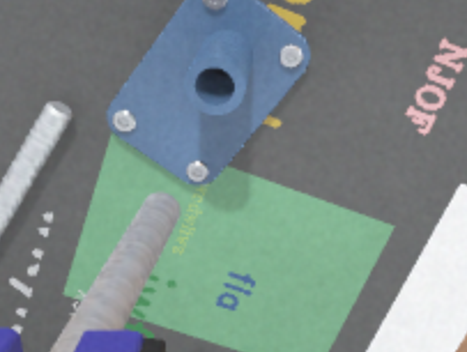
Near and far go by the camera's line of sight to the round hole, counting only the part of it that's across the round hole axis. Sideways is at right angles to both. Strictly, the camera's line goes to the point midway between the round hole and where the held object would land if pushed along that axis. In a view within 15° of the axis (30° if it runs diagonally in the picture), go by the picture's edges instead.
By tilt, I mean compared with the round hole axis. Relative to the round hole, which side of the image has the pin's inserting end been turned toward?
Right
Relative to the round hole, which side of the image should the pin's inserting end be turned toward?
Left
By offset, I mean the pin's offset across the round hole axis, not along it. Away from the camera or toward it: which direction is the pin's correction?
Toward the camera.
